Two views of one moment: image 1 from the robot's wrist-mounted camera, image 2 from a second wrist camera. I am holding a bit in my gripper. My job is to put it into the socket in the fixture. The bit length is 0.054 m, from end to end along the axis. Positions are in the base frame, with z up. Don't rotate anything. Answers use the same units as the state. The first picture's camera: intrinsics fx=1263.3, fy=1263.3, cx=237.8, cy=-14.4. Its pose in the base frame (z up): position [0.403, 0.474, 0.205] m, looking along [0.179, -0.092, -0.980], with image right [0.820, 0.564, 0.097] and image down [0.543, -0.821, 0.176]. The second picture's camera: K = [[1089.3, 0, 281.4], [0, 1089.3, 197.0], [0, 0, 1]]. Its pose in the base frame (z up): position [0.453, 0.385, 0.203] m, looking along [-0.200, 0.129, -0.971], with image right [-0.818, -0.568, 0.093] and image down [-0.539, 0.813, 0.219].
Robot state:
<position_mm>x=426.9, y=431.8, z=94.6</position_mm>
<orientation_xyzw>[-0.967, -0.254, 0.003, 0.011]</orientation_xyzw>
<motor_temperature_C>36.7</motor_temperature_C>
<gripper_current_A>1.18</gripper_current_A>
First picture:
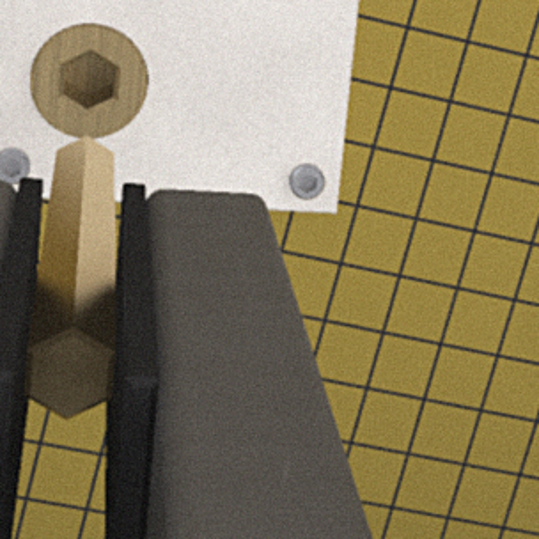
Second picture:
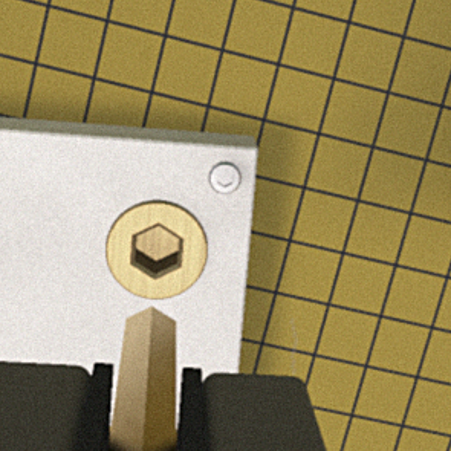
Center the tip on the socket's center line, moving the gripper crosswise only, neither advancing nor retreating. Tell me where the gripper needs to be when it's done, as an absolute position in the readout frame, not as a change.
x=426.9, y=431.5, z=94.6
